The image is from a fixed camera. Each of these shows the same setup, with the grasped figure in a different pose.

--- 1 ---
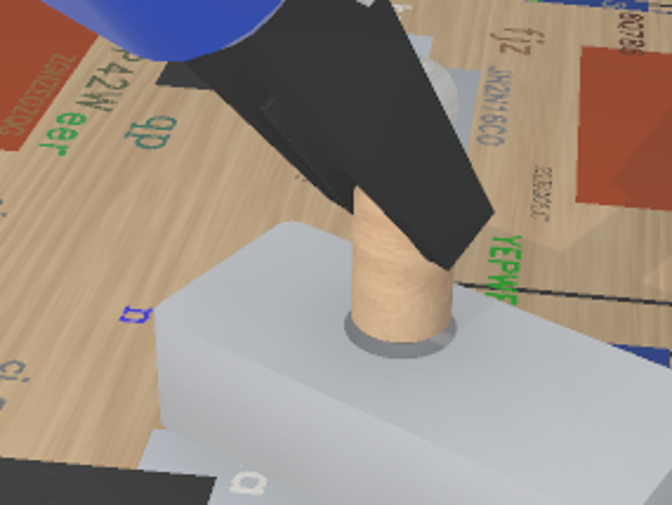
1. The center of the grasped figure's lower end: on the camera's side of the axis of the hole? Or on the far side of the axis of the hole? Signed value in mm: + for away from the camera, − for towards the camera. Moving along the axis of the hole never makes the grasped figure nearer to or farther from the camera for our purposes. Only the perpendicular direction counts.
0.0
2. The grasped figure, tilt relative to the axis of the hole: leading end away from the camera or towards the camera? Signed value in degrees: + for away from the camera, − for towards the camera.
0
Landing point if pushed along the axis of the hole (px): [400, 325]
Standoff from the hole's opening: 2.5 mm

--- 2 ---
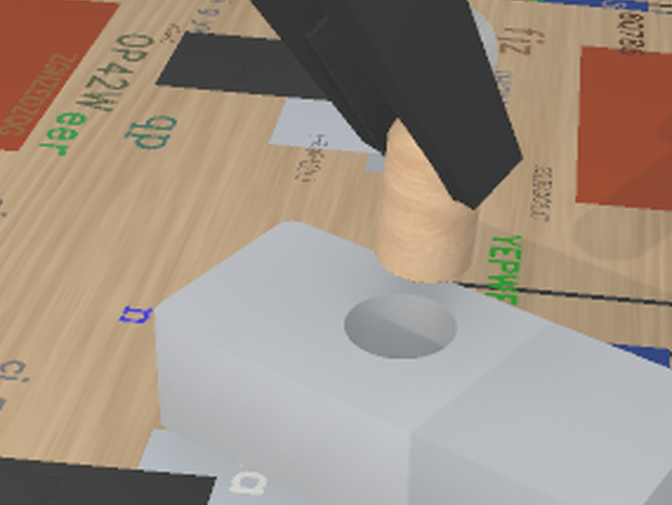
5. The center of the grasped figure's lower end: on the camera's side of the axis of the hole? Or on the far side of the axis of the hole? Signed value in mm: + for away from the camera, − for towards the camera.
14.0
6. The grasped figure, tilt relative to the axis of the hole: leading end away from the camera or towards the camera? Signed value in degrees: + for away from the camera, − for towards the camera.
1
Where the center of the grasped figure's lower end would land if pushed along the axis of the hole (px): [421, 287]
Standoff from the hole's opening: 7.5 mm
